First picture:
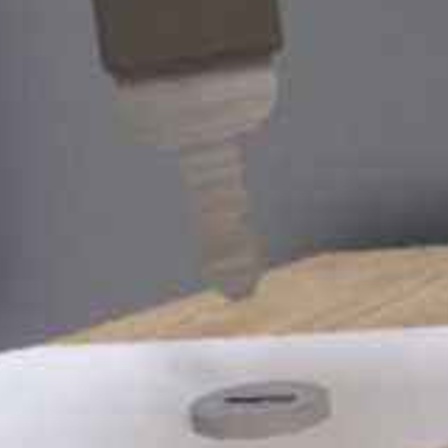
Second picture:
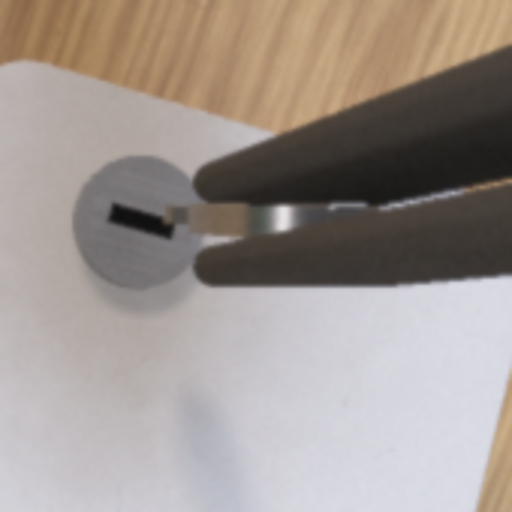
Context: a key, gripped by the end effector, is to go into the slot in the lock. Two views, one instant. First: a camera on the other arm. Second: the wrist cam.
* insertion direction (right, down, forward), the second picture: [-0.16, -0.02, 0.99]
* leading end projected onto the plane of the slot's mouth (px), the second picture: (146, 223)

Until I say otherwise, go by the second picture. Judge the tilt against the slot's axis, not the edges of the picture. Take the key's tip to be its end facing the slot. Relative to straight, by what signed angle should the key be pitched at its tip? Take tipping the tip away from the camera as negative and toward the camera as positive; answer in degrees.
-3°
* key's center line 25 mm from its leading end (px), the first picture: (201, 103)
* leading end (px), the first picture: (243, 299)
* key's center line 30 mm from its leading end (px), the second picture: (299, 221)

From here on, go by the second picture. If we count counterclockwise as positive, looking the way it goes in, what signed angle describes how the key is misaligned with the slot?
15°

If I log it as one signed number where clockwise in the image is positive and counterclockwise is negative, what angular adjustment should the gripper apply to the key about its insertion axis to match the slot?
15°
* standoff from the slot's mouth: 13.0 mm
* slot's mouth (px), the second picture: (142, 221)

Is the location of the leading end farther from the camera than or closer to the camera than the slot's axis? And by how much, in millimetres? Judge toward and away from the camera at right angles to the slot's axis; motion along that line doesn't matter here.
farther, 0.5 mm

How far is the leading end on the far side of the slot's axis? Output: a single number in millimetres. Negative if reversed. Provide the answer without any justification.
+0.5

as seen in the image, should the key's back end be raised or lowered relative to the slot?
it should be raised.

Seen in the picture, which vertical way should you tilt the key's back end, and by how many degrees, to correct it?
Up, 8°
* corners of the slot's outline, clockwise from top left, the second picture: (112, 201), (176, 220), (171, 240), (106, 222)
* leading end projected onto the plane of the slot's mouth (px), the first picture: (254, 399)
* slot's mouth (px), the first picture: (259, 399)
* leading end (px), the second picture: (178, 213)
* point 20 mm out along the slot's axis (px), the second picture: (192, 205)

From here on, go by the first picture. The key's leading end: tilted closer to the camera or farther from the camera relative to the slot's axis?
closer
